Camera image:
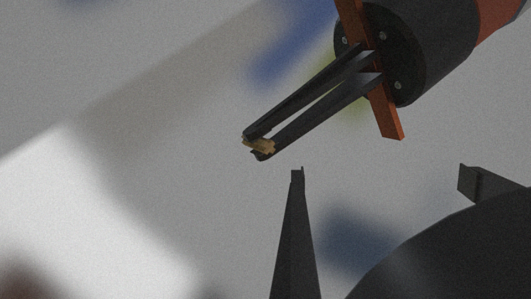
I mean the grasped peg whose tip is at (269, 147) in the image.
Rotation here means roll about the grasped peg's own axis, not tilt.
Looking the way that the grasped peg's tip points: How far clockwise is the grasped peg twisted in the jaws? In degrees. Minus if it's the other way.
20

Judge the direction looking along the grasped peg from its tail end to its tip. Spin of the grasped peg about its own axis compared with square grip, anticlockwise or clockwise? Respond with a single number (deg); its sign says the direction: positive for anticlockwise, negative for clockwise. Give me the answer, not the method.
-20
